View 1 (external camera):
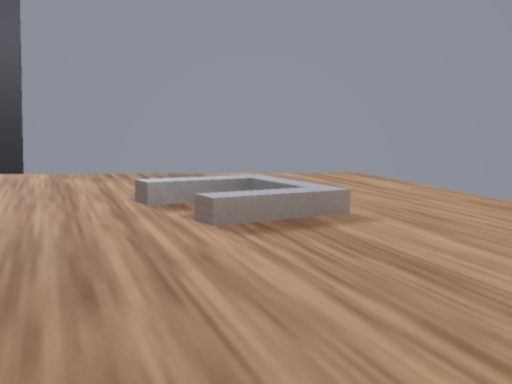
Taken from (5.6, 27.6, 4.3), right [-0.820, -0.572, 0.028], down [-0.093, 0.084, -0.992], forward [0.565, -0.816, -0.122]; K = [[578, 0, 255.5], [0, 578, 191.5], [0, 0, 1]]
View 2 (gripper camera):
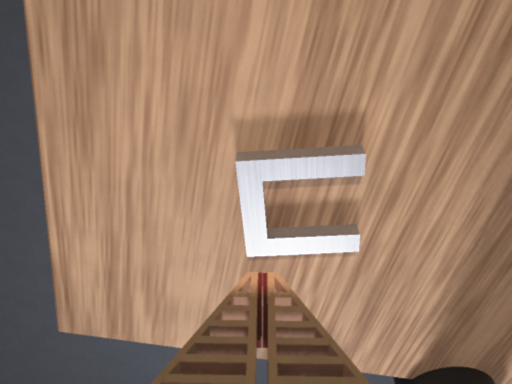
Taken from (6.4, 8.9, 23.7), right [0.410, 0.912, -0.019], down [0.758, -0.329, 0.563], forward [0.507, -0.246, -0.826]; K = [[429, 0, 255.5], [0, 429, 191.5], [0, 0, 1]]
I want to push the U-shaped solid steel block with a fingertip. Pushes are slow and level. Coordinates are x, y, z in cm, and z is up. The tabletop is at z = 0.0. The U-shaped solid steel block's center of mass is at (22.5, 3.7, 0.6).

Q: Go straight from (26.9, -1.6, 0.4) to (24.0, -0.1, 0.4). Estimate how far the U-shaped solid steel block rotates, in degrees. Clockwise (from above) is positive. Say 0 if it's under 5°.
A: 7
